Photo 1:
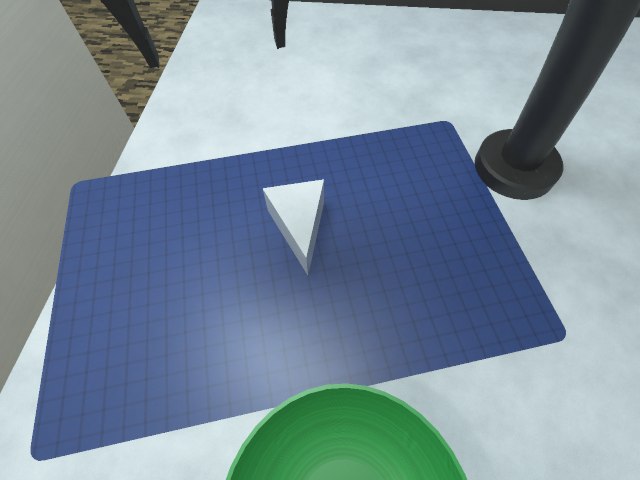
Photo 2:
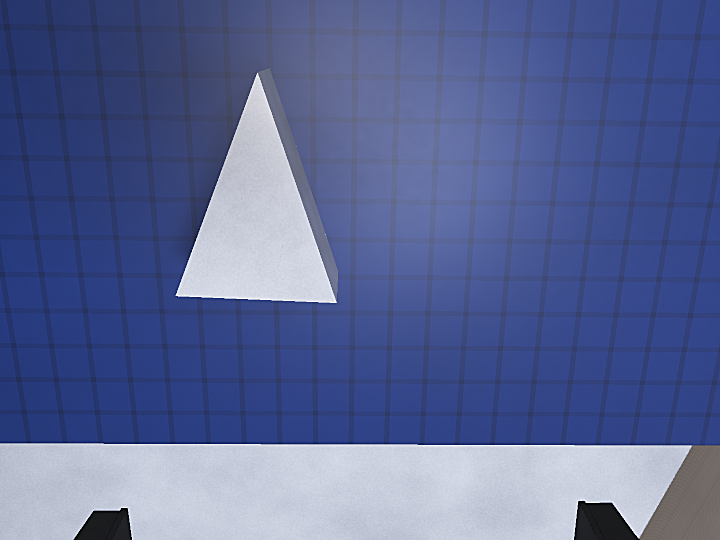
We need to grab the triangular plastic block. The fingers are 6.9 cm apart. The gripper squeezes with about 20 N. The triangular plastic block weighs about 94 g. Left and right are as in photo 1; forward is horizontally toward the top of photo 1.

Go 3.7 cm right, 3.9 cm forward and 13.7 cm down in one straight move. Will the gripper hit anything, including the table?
No.
